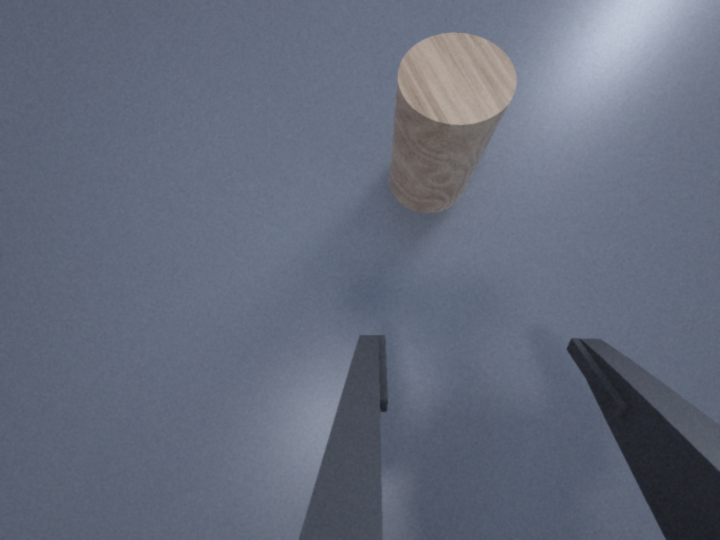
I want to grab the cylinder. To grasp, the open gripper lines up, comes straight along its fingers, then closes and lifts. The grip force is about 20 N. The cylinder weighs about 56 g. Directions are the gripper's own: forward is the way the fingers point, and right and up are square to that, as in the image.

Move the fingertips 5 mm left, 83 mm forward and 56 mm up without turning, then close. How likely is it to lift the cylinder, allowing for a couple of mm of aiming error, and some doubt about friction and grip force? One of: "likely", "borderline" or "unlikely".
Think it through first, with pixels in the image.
Open fingertips: (372, 121) and (506, 119)
Their height above the table: 36 mm
Way in: clear.
The fingers overlap it by 39 mm from their tips.
Width at the pads: 42 mm
Once gripped, the pads press on it head-on.
Weight: about 56 g
Center of mass: (438, 138)
The pads can hold that.
Answer: likely

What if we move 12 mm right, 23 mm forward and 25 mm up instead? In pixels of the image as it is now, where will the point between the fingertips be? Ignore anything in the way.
(504, 244)

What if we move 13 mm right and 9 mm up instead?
(521, 322)
